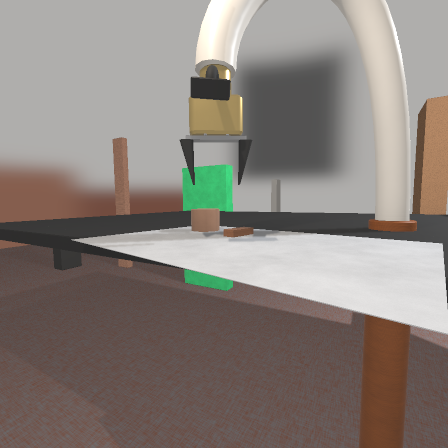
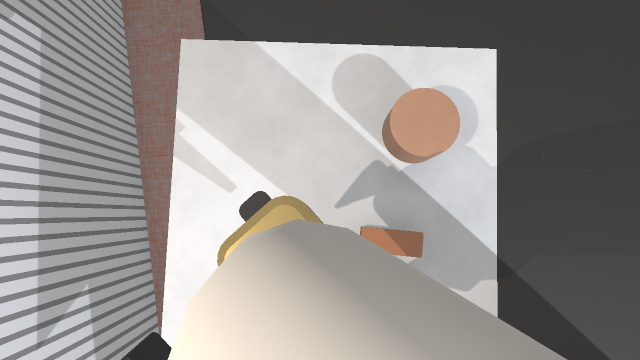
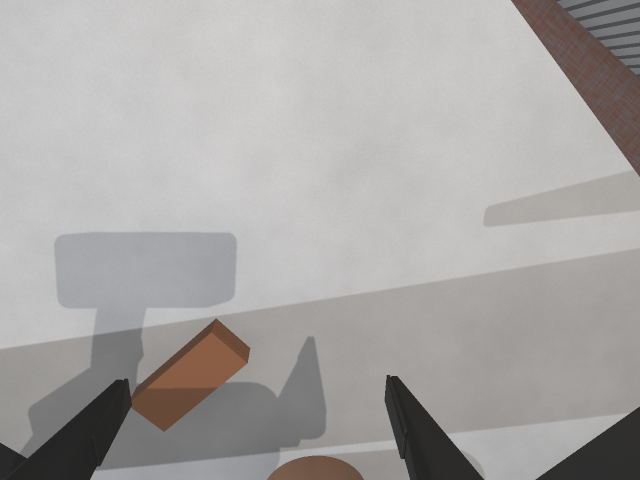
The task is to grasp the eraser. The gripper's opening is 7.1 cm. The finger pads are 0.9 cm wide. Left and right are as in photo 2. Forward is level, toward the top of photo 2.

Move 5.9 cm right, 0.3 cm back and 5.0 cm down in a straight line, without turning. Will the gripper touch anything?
No
